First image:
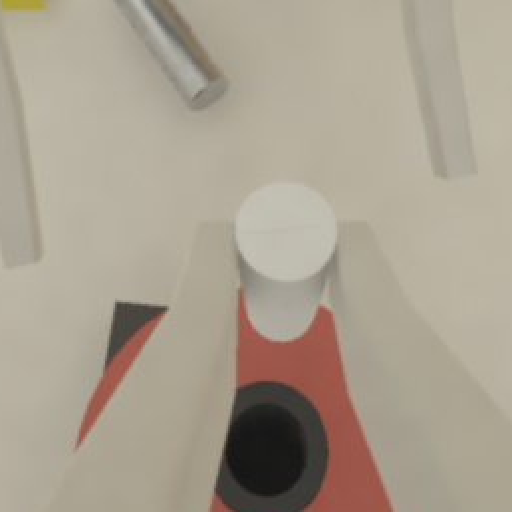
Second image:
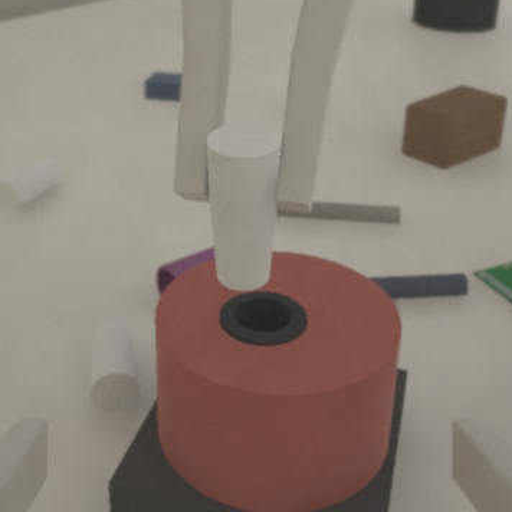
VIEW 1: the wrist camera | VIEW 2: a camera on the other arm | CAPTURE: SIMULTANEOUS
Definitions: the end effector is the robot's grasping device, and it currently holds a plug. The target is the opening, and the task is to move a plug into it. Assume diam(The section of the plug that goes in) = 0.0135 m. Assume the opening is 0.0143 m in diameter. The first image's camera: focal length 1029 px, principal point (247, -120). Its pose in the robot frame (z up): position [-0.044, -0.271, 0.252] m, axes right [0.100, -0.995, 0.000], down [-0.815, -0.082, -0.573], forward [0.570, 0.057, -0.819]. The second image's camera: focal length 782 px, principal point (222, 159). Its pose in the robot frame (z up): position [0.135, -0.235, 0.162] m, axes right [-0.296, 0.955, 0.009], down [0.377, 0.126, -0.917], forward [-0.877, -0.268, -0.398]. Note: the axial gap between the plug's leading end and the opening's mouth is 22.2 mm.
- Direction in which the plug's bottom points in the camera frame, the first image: [0.00, 0.65, 0.76]
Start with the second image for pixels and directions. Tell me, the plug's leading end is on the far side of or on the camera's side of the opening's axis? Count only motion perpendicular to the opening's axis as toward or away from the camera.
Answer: Camera's side
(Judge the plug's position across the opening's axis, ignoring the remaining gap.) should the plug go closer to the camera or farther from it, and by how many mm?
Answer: farther from the camera, 17.8 mm
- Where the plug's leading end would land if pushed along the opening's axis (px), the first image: (277, 335)
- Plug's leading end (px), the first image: (280, 306)
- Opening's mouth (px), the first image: (266, 449)
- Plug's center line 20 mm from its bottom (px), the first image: (283, 261)
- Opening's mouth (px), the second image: (263, 314)
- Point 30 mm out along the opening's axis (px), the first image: (269, 424)
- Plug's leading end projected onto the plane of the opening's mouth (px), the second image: (241, 359)
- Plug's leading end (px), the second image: (243, 274)
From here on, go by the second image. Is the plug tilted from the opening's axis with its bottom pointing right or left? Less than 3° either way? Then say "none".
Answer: none
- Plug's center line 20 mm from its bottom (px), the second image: (243, 194)
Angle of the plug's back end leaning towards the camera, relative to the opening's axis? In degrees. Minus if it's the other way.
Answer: 6
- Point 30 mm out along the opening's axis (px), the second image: (267, 204)
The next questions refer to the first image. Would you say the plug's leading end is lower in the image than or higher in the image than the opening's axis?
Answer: Higher
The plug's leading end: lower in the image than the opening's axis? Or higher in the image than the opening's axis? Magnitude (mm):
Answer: 18.3 mm higher
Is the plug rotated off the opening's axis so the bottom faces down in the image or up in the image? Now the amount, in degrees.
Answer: 6° down
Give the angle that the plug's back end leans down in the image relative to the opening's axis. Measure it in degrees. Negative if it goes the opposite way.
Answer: -6
